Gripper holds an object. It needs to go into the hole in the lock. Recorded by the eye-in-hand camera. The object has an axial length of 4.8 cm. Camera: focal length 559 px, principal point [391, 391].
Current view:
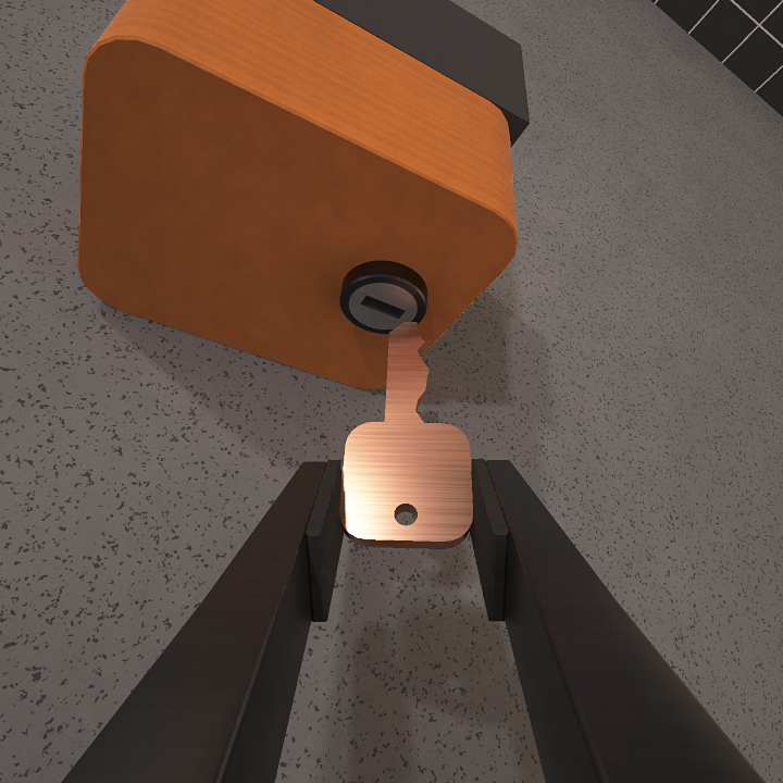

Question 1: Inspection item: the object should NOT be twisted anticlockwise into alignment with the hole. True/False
True
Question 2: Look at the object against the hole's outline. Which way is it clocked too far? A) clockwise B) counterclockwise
B
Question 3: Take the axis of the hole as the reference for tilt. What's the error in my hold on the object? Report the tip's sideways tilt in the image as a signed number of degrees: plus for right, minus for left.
-1.8°
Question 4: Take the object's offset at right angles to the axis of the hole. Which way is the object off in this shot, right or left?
It's off to the right.
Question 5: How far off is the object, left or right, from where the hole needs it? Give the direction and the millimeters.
6.3 mm right
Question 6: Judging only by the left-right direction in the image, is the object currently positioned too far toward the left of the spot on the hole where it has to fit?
No
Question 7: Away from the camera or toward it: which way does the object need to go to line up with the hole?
toward
